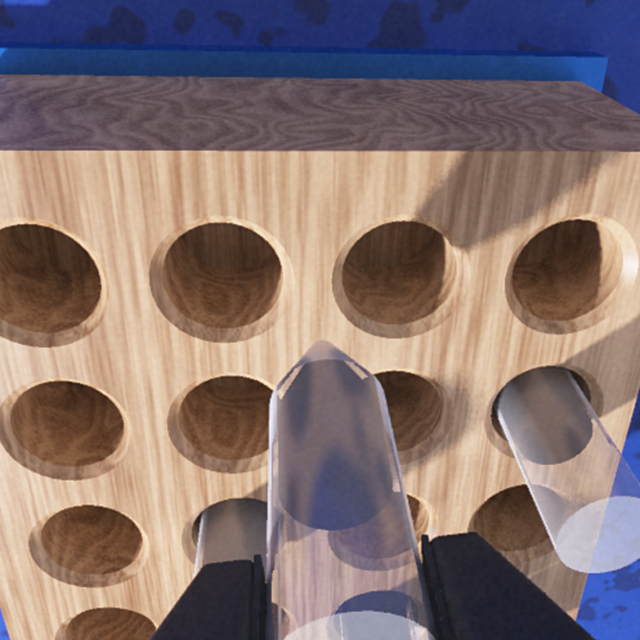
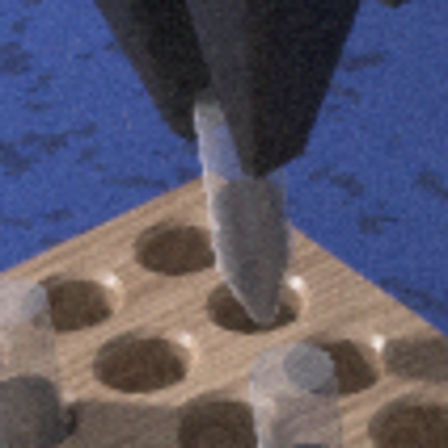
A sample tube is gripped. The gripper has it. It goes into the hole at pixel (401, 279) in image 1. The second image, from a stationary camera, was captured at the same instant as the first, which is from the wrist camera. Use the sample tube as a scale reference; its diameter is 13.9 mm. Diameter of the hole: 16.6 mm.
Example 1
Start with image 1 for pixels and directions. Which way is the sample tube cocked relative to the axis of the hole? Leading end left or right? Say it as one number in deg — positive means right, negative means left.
0
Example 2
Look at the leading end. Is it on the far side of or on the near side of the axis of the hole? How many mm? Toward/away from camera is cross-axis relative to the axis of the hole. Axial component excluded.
far side, 4.5 mm
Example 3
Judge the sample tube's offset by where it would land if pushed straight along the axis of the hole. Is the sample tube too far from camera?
Yes
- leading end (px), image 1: x=322, y=351
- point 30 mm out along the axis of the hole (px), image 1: x=445, y=412
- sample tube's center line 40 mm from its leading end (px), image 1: x=347, y=604
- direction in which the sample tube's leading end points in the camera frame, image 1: [-0.10, -0.48, 0.87]
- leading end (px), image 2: x=264, y=319
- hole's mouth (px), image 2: x=338, y=361
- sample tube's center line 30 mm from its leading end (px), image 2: x=244, y=178
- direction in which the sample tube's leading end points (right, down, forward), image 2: [0.11, 0.90, 0.42]
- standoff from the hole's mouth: 6.9 mm
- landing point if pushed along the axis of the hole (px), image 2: x=268, y=350
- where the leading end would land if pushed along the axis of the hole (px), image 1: x=319, y=324
